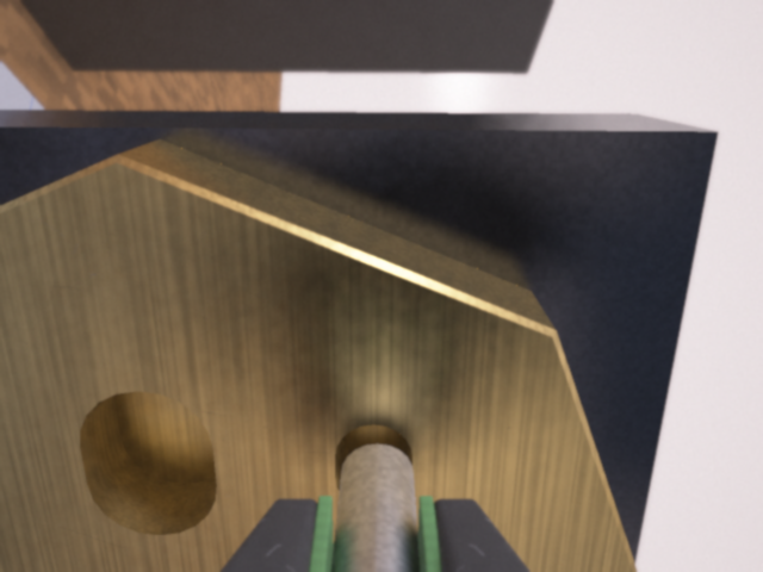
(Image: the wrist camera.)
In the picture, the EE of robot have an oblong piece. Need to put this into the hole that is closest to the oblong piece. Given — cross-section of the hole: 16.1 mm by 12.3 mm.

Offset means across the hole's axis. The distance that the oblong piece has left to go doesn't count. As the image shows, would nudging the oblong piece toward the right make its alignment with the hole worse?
Yes
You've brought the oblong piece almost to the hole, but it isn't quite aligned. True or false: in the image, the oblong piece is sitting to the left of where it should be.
False
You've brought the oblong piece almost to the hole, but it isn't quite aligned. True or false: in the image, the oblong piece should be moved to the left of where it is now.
True
